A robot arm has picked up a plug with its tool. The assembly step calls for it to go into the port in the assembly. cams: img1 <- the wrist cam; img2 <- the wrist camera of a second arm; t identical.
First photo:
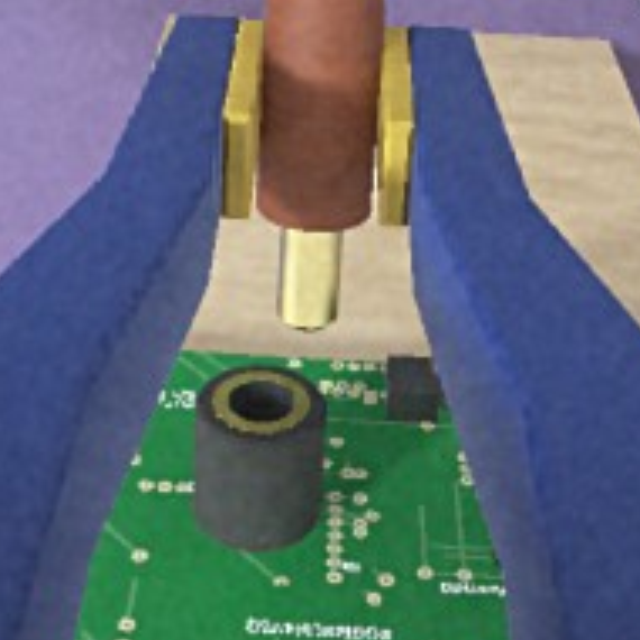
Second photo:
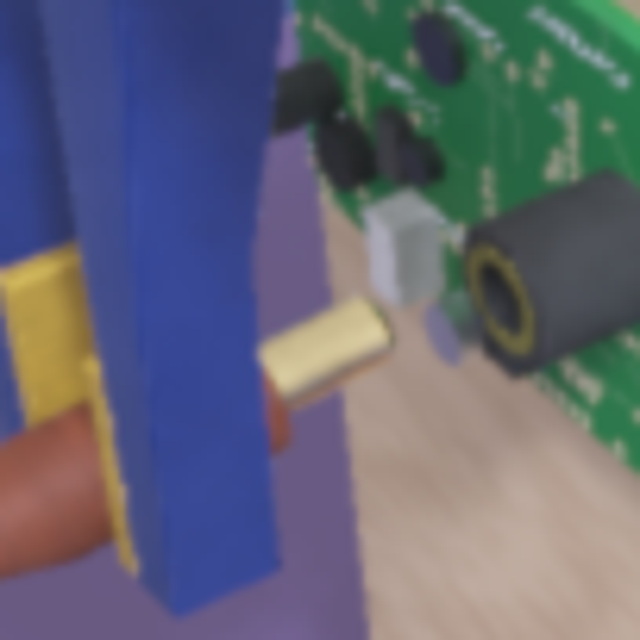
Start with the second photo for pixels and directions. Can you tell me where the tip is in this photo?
(379, 323)

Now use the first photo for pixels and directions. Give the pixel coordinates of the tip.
(306, 320)

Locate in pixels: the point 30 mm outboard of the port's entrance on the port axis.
(274, 103)

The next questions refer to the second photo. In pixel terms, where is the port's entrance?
(501, 299)

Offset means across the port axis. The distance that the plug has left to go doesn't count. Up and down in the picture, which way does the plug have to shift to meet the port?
Down

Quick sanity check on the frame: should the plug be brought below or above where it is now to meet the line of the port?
Below

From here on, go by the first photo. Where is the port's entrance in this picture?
(261, 401)

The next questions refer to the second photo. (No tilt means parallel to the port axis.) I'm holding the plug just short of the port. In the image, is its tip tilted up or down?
Up

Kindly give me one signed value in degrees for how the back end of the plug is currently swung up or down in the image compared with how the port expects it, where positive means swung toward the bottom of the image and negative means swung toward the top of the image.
+4°

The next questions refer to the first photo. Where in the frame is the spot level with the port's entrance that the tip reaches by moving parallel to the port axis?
(302, 399)

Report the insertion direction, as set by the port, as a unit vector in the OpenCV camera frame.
[-0.05, 0.92, 0.39]

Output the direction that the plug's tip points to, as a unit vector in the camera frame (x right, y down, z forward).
[-0.05, 0.95, 0.31]

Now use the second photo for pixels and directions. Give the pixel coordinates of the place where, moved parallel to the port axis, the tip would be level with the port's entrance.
(474, 282)

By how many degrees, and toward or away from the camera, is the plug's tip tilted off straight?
4 degrees, toward the camera.

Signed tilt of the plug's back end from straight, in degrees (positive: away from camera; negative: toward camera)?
+4°

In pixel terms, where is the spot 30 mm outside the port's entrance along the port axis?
(152, 453)

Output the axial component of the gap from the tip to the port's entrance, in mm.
8.5 mm

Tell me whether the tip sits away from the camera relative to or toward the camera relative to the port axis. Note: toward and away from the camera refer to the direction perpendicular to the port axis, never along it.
Away

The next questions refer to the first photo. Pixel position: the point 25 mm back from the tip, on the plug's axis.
(323, 54)

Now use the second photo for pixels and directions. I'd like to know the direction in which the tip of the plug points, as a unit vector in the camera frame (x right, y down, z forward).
[0.78, -0.49, 0.38]

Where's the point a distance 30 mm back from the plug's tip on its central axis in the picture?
(28, 507)
